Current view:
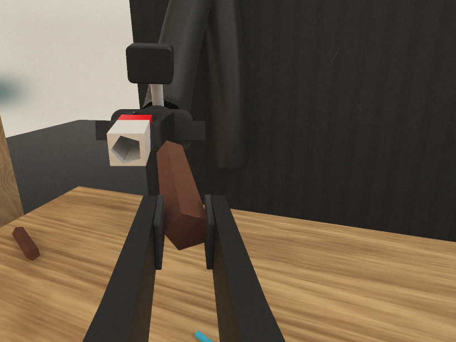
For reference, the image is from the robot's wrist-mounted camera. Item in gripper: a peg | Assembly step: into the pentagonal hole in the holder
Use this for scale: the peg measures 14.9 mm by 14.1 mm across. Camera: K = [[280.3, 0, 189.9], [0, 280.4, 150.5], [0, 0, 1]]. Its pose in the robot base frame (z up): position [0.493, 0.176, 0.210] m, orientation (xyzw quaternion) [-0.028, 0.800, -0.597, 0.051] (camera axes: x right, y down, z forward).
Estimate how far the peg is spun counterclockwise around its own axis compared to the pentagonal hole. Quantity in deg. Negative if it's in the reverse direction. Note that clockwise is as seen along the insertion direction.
-3.1

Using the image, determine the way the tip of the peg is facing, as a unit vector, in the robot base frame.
[0.24, -0.97, 0.08]

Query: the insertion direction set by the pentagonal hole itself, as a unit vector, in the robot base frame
[0.12, -0.99, 0.11]

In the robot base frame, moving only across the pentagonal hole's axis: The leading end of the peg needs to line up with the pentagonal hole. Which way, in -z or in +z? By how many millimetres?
1.8 mm +z

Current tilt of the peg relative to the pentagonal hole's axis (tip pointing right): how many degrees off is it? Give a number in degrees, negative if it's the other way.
-5.9

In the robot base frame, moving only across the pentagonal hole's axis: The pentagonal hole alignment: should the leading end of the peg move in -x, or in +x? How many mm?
24.6 mm +x

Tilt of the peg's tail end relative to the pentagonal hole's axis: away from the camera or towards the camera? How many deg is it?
4.2 degrees towards

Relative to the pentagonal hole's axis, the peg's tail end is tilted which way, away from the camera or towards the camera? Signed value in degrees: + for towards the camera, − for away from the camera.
4.2
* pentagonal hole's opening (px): [126, 150]
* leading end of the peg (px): [170, 152]
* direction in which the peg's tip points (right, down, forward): [-0.14, -0.35, 0.93]
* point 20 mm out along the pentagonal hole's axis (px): [119, 165]
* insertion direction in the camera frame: [-0.02, -0.38, 0.92]
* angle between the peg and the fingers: 7.3 degrees
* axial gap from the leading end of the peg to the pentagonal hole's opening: 2.7 mm
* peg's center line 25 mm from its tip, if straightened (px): [168, 172]
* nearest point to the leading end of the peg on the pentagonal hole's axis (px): [125, 151]
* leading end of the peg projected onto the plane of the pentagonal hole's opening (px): [170, 150]
